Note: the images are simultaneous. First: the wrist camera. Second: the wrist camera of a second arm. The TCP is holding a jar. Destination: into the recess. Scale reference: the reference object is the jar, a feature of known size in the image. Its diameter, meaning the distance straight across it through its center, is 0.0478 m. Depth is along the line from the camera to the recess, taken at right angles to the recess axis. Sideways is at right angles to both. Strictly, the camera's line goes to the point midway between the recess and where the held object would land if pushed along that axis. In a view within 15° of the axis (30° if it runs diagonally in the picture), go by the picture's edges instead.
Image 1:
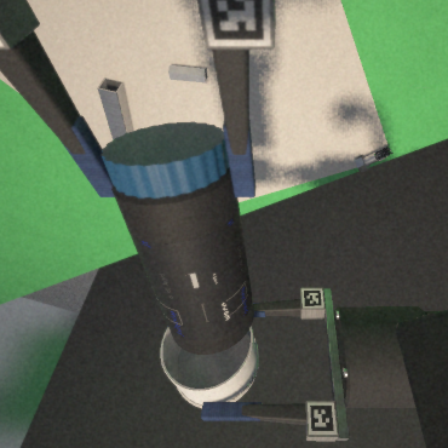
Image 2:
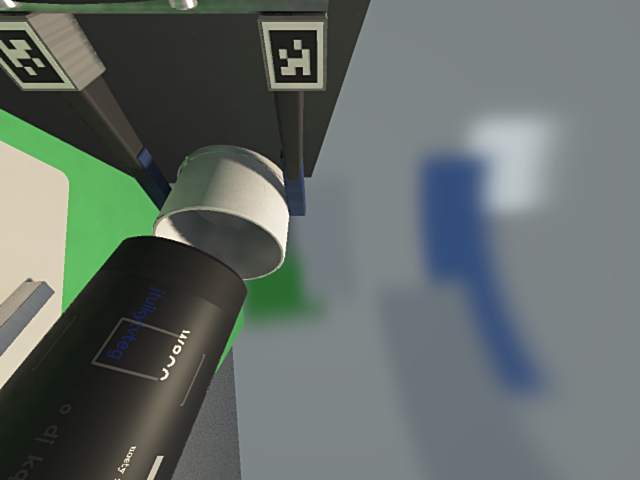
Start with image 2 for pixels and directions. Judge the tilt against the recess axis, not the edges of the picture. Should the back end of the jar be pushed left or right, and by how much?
Right, 10°
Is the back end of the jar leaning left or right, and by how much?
Left, 10°
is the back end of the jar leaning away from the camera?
yes
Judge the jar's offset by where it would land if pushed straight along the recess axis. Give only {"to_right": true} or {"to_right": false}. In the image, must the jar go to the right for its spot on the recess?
{"to_right": true}
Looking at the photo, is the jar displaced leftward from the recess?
Yes
